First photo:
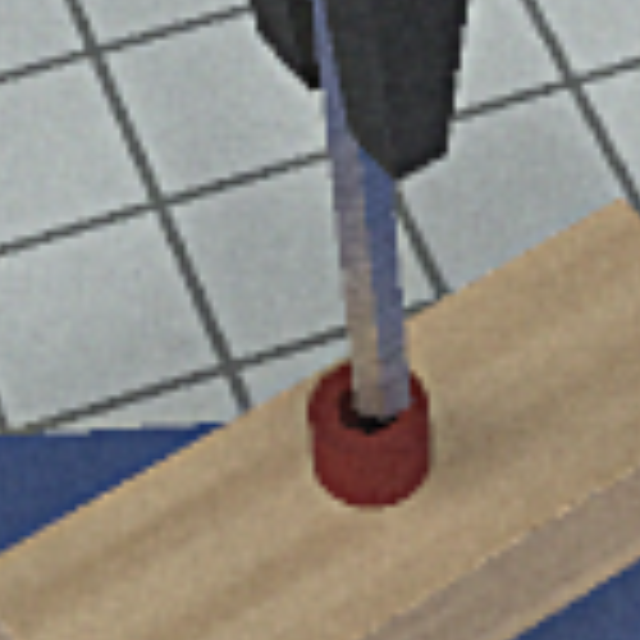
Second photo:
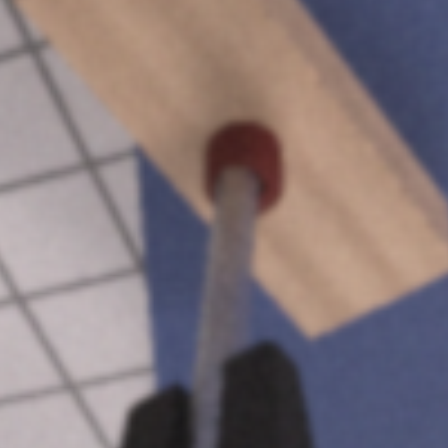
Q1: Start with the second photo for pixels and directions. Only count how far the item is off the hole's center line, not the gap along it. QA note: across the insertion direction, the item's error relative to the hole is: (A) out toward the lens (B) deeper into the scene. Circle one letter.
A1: A
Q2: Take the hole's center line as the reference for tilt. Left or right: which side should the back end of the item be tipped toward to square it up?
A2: Right
